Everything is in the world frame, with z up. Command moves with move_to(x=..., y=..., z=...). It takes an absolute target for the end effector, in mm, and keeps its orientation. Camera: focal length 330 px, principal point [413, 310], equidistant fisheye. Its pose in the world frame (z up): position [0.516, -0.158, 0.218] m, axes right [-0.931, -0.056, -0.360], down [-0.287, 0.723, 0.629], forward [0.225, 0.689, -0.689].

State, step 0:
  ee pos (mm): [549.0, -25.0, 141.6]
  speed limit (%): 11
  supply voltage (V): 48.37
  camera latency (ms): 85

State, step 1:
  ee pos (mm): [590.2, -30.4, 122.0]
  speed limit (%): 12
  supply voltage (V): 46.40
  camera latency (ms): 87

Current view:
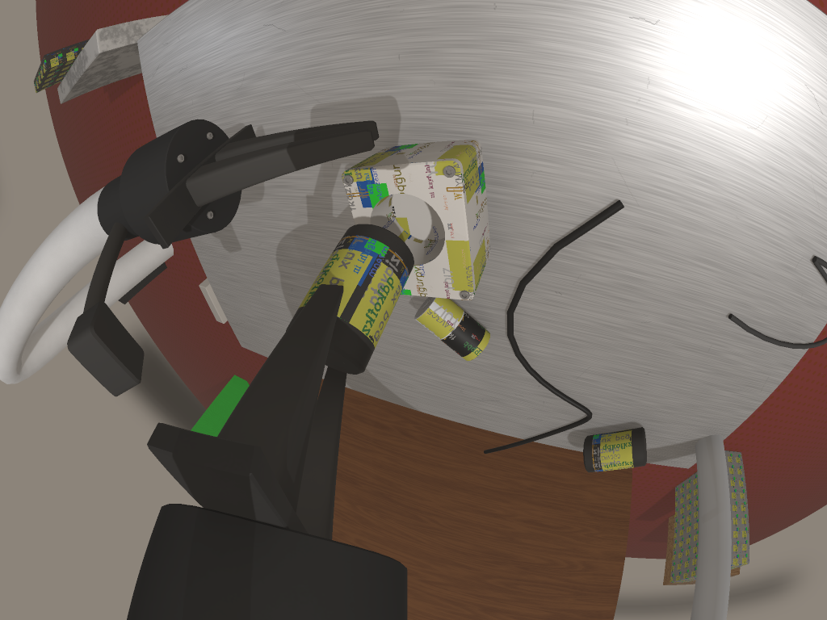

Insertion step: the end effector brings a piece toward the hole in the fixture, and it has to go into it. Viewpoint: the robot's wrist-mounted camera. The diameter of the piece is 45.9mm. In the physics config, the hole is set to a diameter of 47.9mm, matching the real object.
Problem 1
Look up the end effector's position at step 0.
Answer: [549.0, -25.0, 141.6]
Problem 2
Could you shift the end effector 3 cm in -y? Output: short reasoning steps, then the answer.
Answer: Now at [590.2, -30.4, 122.0]
Move by [0.0, -30.0, 0.0]
x: 590.2 + 0.0 = 590.2
y: -30.4 - 30.0 = -60.4
z: 122.0 + 0.0 = 122.0
Answer: move_to(x=590.2, y=-60.4, z=122.0)
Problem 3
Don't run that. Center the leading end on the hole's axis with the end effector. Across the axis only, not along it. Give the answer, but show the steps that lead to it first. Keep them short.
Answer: Now at [590.2, -30.4, 122.0]
Move by [-13.1, -11.3, 0.0]
x: 590.2 - 13.1 = 577.1
y: -30.4 - 11.3 = -41.7
z: 122.0 + 0.0 = 122.0
Answer: move_to(x=577.1, y=-41.7, z=122.0)
